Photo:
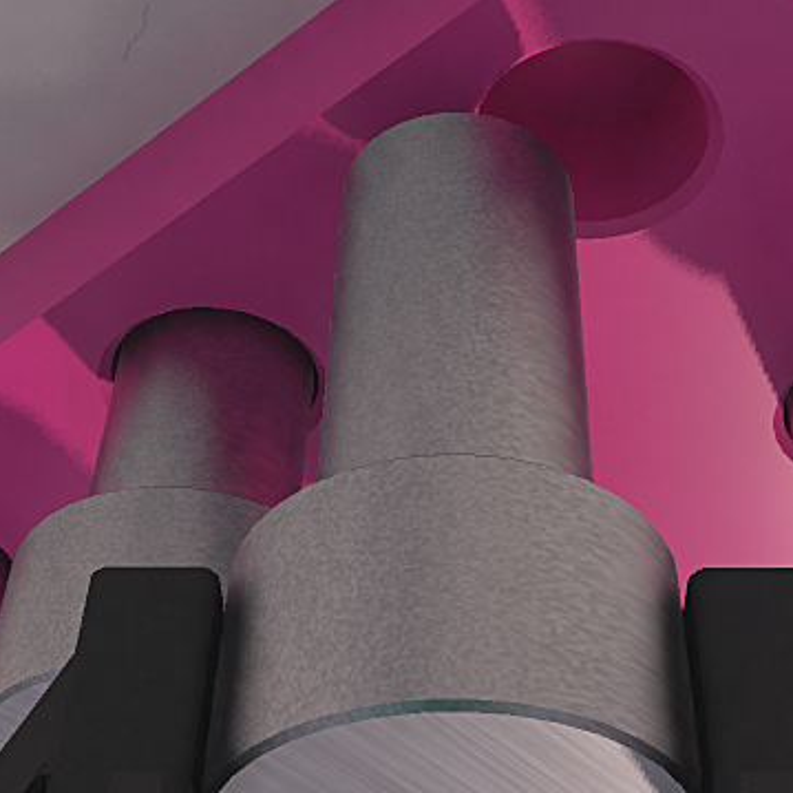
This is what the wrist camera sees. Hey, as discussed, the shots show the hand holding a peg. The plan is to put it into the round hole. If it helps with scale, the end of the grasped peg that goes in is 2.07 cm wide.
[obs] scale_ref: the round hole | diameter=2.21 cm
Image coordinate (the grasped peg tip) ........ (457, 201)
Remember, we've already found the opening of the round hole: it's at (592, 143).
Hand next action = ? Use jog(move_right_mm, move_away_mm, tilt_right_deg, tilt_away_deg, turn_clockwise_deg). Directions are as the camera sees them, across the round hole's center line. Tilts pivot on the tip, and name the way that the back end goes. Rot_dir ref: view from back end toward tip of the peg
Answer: jog(12.5, 0.1, 0, 0, 0)
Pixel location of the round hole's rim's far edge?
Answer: (592, 230)
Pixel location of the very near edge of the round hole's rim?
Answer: (591, 49)
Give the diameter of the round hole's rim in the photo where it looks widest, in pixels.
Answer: 237
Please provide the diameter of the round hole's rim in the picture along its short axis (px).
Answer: 180
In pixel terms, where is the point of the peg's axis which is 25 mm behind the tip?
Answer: (455, 418)
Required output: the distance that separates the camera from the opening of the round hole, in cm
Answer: 15.0 cm
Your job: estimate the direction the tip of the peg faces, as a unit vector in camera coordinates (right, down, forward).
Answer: [-0.01, -0.64, 0.77]
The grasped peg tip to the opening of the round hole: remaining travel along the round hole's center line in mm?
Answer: 7.3 mm
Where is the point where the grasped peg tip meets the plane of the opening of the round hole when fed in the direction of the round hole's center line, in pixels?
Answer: (458, 148)
